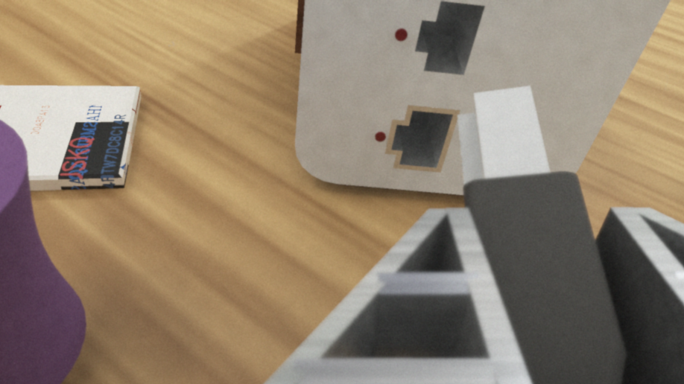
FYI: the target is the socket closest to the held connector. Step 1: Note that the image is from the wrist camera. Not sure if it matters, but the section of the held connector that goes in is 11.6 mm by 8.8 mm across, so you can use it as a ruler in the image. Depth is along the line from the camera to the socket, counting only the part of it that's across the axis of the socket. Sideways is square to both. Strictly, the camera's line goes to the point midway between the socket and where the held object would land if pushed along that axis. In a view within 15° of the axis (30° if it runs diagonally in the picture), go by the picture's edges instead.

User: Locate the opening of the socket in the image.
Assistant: (452, 39)
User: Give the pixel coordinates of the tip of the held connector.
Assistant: (501, 122)
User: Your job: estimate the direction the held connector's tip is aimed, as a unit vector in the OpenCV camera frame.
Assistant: [0.08, -0.79, 0.61]
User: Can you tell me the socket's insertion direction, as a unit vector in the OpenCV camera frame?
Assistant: [0.01, -0.67, 0.74]
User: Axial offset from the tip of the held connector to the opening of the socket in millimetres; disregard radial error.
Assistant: 22.0 mm
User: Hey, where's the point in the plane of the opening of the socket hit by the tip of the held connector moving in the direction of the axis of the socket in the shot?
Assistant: (471, 45)
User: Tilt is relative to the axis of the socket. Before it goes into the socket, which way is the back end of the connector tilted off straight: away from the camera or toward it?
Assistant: The back end is tilted 7° away from the camera.
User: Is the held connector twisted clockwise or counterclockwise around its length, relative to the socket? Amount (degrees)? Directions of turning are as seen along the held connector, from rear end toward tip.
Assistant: Counterclockwise, 20°
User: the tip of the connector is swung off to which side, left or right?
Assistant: right
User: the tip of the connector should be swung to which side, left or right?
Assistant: left
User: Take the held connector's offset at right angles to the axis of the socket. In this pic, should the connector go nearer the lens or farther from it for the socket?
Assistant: Nearer
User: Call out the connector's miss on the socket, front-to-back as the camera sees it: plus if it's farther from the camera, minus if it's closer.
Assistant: +2.2 mm
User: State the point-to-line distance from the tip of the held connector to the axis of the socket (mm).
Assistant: 3.2 mm
